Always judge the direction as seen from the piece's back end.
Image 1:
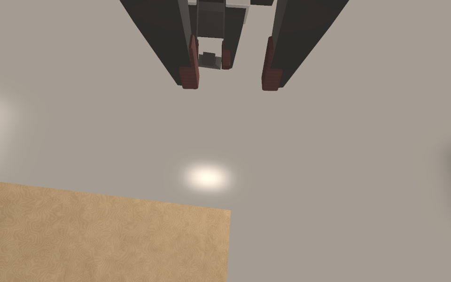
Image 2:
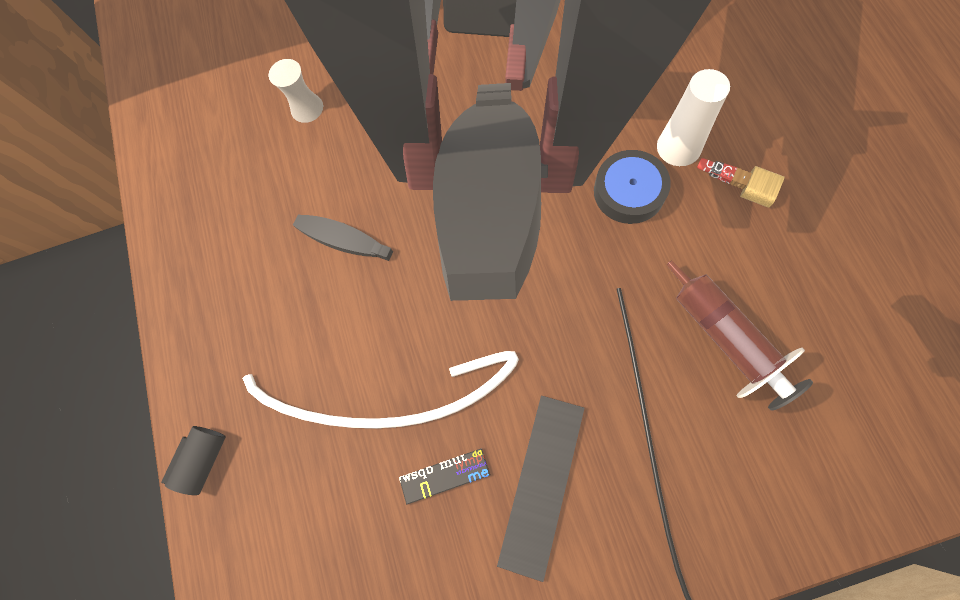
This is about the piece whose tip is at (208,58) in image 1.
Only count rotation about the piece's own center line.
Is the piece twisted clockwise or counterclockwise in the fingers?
Counterclockwise
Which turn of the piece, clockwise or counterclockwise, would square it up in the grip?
Clockwise
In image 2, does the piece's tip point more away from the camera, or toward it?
Away
